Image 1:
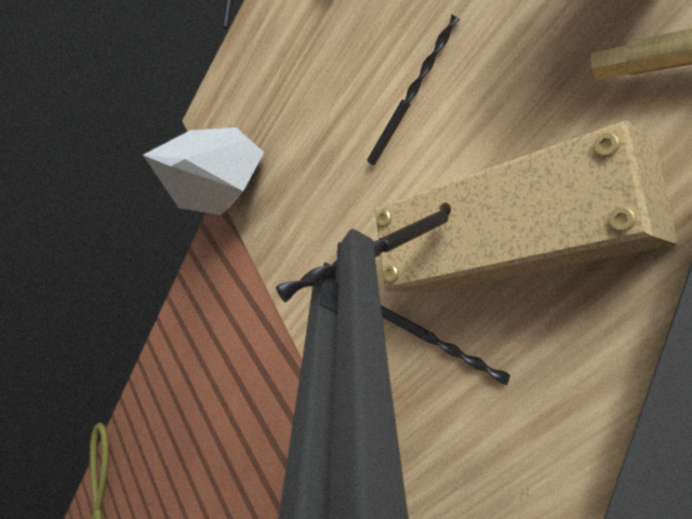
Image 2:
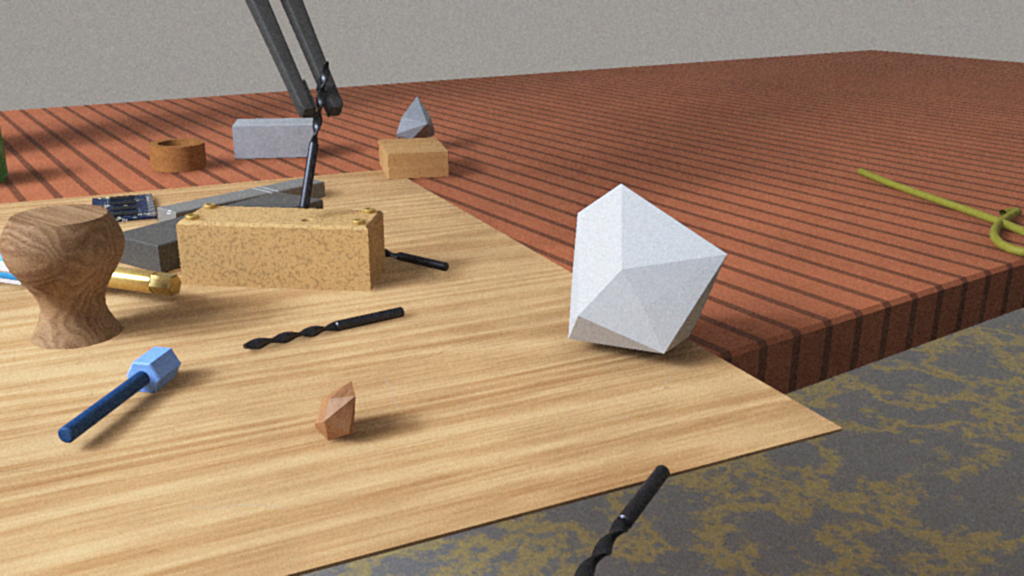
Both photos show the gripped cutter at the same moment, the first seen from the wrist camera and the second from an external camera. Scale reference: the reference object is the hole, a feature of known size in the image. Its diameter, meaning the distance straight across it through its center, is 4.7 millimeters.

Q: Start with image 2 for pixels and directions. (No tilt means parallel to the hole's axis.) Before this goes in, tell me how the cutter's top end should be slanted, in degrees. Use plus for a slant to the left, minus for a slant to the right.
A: +12.4°

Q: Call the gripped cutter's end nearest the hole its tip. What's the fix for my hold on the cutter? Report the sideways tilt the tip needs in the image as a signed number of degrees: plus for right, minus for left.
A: 12.4°

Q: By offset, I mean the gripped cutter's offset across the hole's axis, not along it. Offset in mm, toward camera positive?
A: -3.7 mm

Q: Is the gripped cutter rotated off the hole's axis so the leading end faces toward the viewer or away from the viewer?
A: Toward

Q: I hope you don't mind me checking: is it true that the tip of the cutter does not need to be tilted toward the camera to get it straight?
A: Yes
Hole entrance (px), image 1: [444, 210]
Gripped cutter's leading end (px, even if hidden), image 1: [443, 216]
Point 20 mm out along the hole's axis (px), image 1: [407, 202]
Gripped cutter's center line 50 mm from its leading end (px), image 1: [334, 268]
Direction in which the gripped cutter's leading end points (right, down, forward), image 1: [0.67, -0.32, 0.67]
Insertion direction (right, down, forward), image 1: [0.68, 0.06, 0.73]
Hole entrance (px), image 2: [307, 220]
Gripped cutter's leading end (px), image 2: [304, 208]
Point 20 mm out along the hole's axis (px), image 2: [304, 176]
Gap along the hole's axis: 0.45 cm
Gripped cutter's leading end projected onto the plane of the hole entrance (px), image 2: [304, 218]
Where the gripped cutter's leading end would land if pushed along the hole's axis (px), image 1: [451, 218]

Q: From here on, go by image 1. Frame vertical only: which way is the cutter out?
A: Toward the bottom
